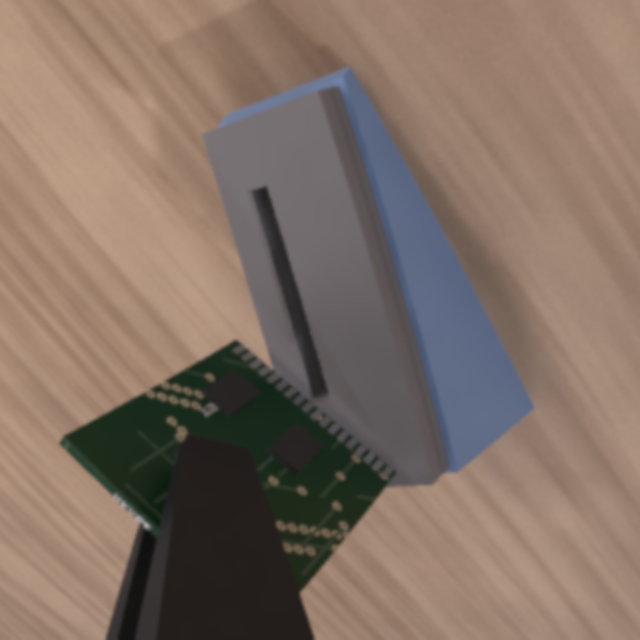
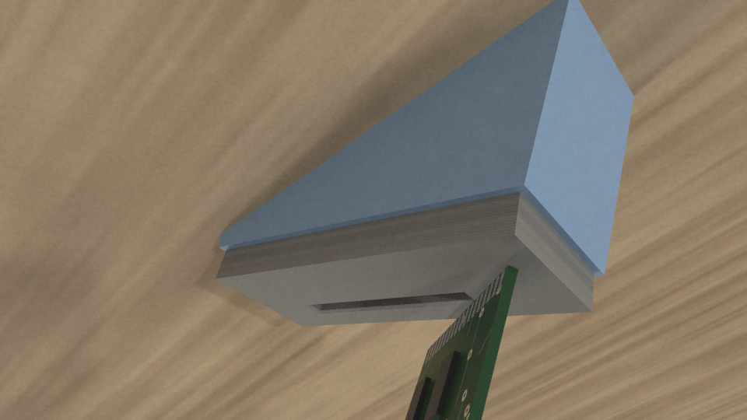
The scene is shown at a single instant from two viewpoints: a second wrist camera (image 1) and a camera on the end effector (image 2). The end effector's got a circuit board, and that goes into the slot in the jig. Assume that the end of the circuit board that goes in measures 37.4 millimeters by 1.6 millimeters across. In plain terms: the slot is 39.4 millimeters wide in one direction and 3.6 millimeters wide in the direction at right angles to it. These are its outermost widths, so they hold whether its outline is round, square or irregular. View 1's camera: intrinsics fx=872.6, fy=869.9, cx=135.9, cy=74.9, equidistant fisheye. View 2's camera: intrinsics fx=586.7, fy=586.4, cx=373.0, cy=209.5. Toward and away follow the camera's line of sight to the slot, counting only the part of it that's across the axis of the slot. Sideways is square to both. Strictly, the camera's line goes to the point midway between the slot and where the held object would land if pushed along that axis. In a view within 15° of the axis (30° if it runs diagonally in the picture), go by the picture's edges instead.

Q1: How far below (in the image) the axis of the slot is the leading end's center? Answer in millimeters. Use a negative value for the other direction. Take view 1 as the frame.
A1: 19.5

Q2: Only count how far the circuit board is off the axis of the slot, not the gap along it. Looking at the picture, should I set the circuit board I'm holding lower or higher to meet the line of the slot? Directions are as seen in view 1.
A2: higher

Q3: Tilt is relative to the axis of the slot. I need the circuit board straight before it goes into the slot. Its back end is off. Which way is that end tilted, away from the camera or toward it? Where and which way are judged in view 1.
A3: Toward the camera.

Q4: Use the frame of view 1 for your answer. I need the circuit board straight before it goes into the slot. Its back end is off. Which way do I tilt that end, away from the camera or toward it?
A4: Away from the camera.

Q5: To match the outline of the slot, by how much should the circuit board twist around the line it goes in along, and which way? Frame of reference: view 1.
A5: Clockwise, 38°.

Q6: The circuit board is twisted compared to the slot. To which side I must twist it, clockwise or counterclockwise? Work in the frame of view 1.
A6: Clockwise
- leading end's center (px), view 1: (313, 408)
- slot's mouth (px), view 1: (289, 295)
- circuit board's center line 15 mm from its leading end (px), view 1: (276, 440)
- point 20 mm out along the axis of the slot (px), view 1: (218, 330)
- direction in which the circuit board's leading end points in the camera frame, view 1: [0.56, -0.02, 0.83]
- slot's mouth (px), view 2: (382, 304)
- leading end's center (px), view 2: (466, 314)
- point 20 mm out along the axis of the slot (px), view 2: (358, 407)
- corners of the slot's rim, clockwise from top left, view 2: (308, 306), (463, 293), (474, 302), (319, 312)
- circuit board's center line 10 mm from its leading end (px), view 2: (451, 367)
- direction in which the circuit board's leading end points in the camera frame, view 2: [0.34, -0.75, 0.57]
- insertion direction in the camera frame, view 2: [0.22, -0.85, 0.48]
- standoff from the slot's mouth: 3.4 mm
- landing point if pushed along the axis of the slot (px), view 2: (469, 295)
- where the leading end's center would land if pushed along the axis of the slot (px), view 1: (323, 401)
